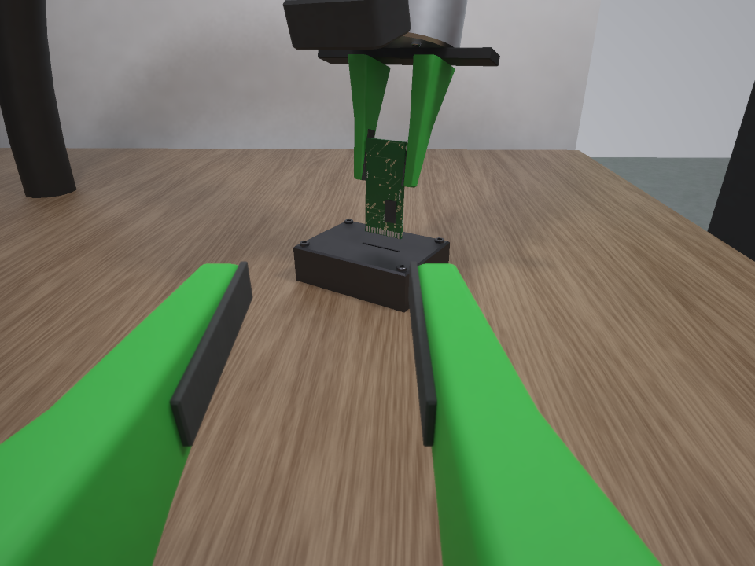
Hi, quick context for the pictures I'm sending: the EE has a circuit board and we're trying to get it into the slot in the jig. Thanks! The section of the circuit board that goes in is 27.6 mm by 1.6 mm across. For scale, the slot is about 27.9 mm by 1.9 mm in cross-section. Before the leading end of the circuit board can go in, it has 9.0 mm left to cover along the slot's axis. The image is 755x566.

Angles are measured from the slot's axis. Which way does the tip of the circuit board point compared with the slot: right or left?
Left

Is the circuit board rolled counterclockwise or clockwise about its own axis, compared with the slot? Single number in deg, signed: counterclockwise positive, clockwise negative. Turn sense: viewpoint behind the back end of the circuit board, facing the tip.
0

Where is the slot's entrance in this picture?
(380, 247)

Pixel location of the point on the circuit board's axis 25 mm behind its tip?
(384, 197)

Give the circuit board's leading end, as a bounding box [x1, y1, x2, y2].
[365, 230, 402, 239]

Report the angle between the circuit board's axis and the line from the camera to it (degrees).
71

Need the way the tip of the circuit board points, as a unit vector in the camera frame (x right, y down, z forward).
[-0.02, 0.91, 0.42]

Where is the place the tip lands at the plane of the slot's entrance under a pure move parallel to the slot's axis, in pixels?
(383, 247)
